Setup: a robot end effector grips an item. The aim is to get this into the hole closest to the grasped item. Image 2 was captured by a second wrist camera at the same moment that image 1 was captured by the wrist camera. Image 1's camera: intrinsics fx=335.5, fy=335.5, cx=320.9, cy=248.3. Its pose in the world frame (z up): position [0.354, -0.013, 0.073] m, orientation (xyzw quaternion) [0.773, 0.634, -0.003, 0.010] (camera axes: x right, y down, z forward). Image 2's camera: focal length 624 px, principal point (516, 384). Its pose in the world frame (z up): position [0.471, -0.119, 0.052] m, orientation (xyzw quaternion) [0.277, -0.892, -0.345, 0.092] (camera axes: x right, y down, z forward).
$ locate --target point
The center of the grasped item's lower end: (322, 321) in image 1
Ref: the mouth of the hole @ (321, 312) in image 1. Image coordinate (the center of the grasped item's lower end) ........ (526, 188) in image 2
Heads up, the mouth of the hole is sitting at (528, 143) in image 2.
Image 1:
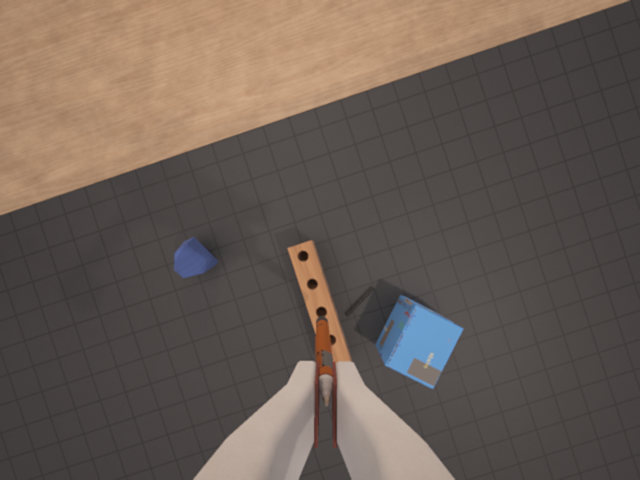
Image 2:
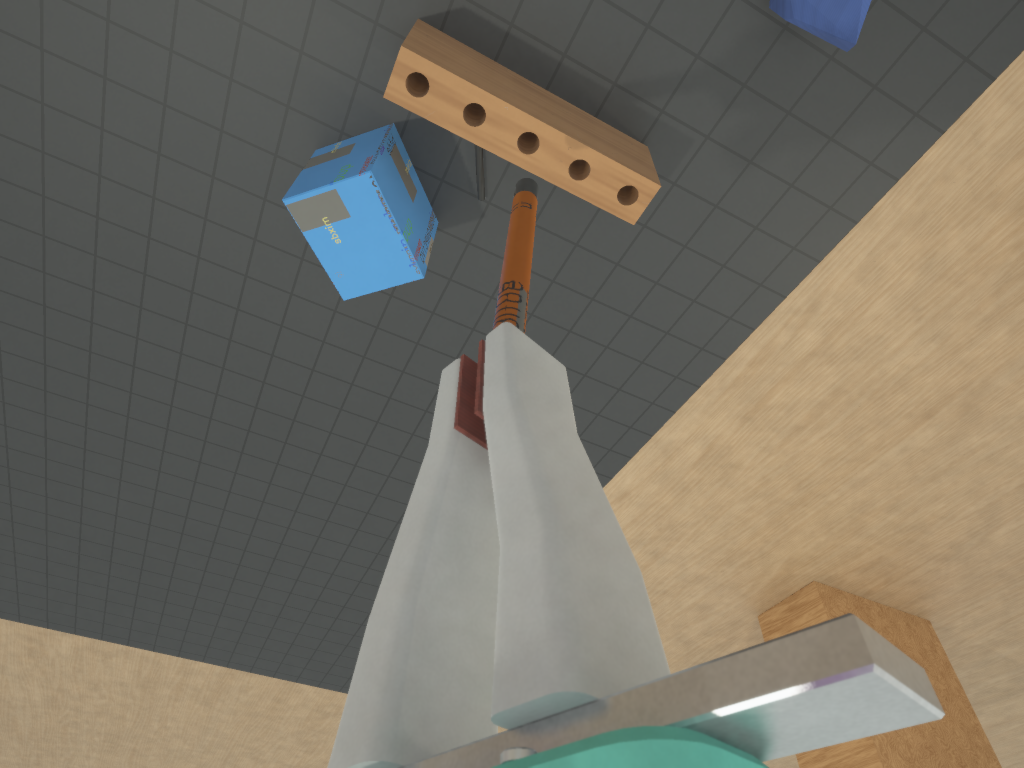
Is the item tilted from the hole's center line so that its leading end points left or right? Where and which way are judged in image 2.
Right

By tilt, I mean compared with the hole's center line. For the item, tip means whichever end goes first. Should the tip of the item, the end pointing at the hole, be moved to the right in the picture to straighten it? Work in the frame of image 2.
No

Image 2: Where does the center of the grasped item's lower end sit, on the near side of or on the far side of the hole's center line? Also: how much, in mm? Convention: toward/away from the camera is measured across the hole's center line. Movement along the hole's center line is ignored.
Far side, 1.6 mm

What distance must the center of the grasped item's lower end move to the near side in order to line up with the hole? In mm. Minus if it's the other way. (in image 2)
1.6
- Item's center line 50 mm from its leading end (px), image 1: (323, 342)
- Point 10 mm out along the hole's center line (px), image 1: (321, 314)
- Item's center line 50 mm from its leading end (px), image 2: (518, 250)
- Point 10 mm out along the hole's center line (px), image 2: (528, 151)
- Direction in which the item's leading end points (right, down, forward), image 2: [0.07, -0.67, 0.74]
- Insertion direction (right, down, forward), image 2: [0.03, -0.67, 0.74]
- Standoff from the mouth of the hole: 43.3 mm
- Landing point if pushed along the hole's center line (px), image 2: (528, 146)
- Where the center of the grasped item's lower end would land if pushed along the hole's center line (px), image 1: (322, 310)

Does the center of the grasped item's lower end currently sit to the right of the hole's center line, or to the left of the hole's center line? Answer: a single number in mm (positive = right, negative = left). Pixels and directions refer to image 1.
1.1
